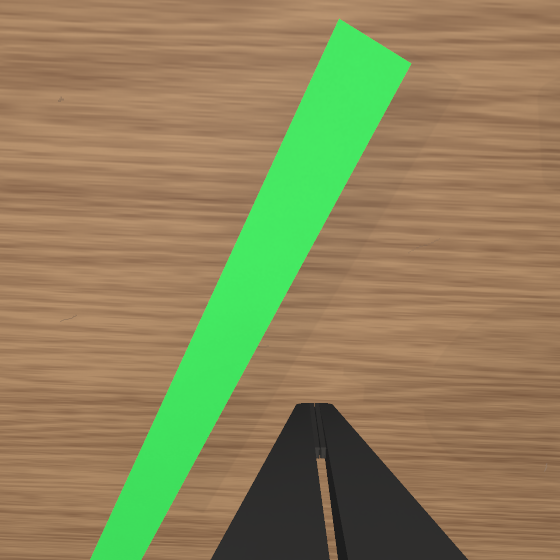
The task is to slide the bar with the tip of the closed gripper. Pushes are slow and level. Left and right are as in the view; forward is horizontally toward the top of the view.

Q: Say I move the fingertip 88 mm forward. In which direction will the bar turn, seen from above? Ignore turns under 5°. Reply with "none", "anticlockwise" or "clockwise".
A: anticlockwise
